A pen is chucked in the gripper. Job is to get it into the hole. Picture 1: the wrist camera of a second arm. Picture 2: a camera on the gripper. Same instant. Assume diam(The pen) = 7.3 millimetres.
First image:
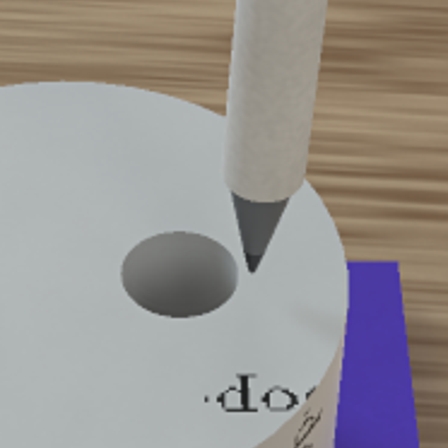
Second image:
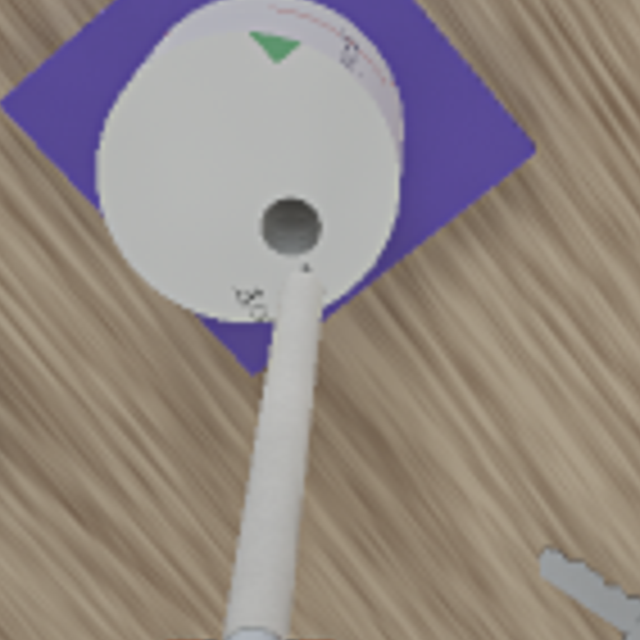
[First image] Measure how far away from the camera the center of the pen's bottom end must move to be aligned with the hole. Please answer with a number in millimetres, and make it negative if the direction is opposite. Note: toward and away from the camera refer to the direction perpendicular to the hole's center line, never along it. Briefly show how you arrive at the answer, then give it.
The first image: leading end at x=252, y=270, hole at x=179, y=274
The second image: leading end at x=305, y=265, hole at x=291, y=227
Let g be the gap along the axis, d the offset away from the first image's camera, and s the offset to the right in the first image
s ≈ 6.6 mm
In the first image it looks 0.5 mm out along the axis: 0.68 g + 0.73 d - 0.02 s = 0.5
In the second image it looks 5.9 mm out along the axis: 0.31 g - 0.74 d + 0.59 s = 5.9
Solving: g = 2.6 mm, d = -1.6 mm
Answer: 1.6

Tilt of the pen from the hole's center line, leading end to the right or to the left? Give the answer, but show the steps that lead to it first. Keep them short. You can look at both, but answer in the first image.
Leading end at x=252, y=270
20 mm back along its center line: x=270, y=107
If it were straight, that would be at x=261, y=107
The difference has a component of 8.4 px to the right
At about 11.86 px/mm, that's 8.4 / 11.86 = 0.7 mm
Its back end leans asin(0.7 / 20) = 2° that way, so its leading end points to the left
Answer: left

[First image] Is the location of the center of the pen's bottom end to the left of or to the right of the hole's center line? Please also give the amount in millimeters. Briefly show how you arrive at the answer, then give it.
Leading end at x=252, y=270, hole at x=179, y=274
Gap along the axis ≈ 2.6 mm
Pushed straight in, it lands at x=250, y=289
Its miss has a component of 71.6 px to the right
Scale that way ≈ 10.89 px/mm
Offset = 71.6 / 10.89 = 6.6 mm
Answer: 6.6 mm right
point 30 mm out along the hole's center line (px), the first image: x=186, y=25
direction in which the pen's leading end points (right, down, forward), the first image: [-0.03, 0.65, 0.76]
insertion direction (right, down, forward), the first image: [0.00, 0.65, 0.76]
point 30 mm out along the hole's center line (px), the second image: x=276, y=284
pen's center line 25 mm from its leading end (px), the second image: x=298, y=319
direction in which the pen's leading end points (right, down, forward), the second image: [-0.02, -0.37, 0.93]
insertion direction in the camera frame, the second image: [0.00, -0.34, 0.94]
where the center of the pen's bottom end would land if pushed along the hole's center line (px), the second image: x=306, y=260

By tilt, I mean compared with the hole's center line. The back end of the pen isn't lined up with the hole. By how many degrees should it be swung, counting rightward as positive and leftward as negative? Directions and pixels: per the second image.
-2°

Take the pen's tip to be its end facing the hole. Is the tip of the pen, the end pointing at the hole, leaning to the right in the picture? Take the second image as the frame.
No
